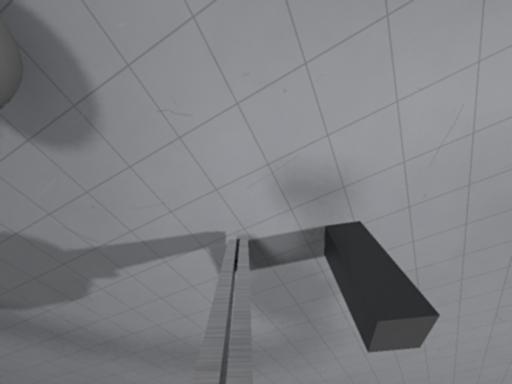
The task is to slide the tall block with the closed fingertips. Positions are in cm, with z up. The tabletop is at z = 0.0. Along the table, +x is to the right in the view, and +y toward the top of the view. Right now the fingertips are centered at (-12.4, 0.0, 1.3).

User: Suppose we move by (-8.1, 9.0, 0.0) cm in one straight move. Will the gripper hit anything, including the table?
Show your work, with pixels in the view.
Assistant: Path of the gripper's tip: (238, 244) to (77, 121)
Height above the table: 1.3 cm to 1.3 cm
Nothing is in the way.
Answer: No
